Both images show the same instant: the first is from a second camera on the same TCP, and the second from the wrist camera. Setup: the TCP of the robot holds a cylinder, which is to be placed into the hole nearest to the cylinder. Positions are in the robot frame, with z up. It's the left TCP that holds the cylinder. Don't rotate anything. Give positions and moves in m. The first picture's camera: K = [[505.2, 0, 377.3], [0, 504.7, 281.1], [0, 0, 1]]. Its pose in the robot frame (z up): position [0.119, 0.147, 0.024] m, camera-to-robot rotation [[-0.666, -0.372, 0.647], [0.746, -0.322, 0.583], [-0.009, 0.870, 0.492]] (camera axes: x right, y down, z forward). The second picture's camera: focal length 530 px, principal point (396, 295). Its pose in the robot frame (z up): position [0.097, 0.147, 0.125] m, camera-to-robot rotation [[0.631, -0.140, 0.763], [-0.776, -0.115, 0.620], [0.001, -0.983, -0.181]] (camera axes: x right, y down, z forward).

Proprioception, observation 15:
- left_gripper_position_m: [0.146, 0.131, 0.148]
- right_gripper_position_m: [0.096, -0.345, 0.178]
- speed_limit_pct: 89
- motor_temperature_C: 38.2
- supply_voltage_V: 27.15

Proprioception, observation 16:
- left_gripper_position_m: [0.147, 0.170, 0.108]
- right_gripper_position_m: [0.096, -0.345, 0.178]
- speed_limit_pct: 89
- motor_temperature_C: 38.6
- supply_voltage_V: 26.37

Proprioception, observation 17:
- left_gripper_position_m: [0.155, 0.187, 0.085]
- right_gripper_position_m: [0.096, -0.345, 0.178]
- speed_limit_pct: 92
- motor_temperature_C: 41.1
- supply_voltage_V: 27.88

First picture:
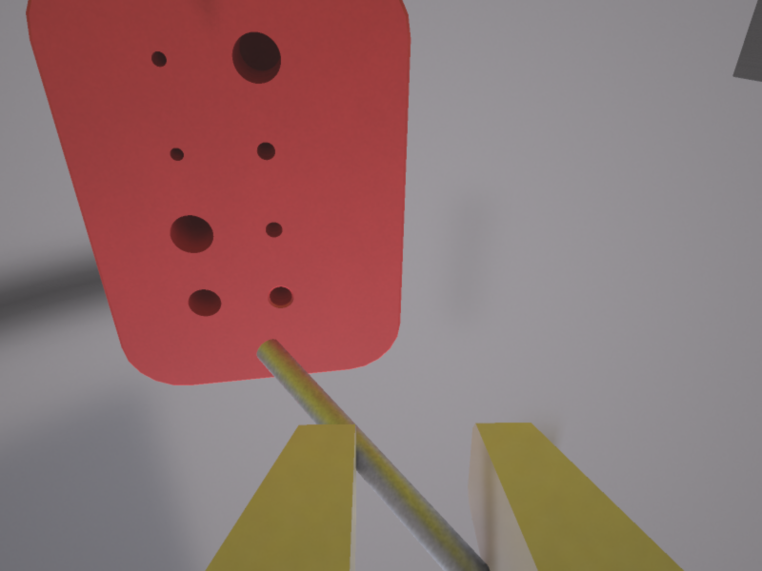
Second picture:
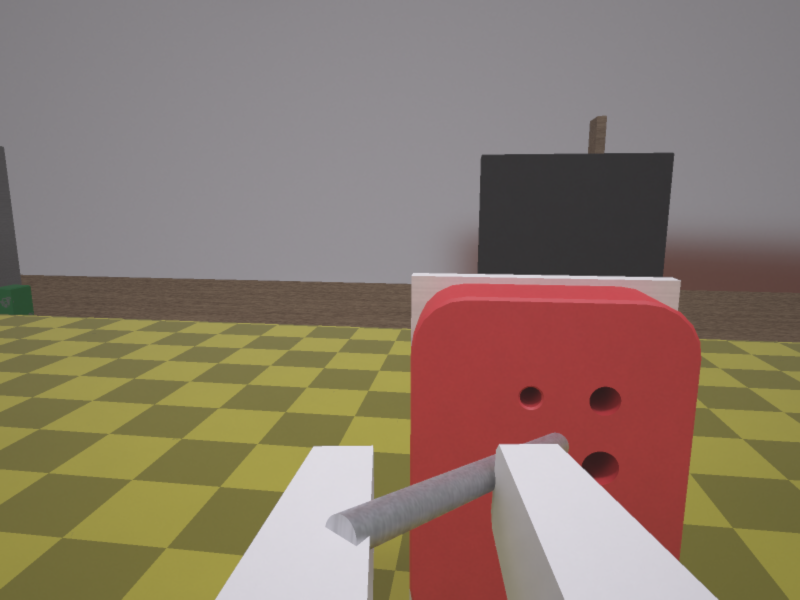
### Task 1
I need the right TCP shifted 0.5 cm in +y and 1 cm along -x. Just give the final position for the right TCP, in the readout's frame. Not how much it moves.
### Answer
[0.086, -0.340, 0.178]
